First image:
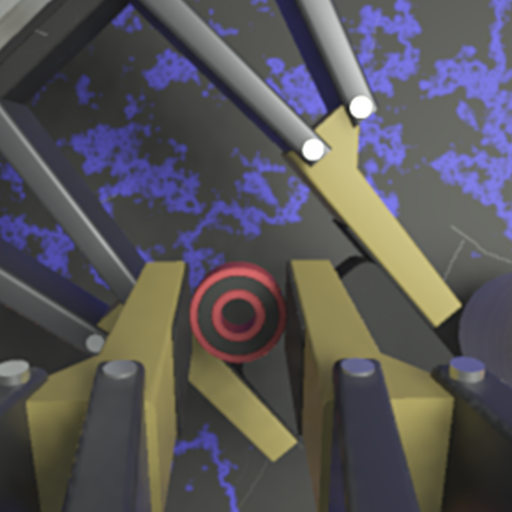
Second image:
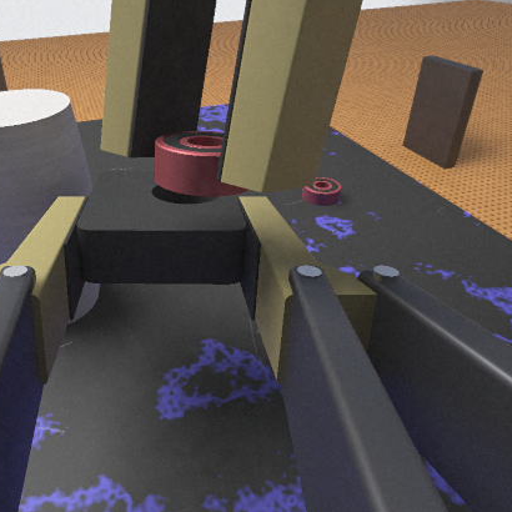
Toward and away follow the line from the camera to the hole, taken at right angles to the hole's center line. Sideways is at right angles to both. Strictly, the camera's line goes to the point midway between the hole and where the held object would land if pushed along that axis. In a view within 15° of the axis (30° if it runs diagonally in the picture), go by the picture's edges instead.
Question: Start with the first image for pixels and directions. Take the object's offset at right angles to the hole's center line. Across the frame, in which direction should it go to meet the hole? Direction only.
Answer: right
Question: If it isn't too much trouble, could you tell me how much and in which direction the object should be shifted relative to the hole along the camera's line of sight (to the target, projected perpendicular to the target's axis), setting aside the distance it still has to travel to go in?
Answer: 40 mm away from the camera
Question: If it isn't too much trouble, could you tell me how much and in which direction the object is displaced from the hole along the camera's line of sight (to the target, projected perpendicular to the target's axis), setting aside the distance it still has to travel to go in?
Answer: 40 mm toward the camera
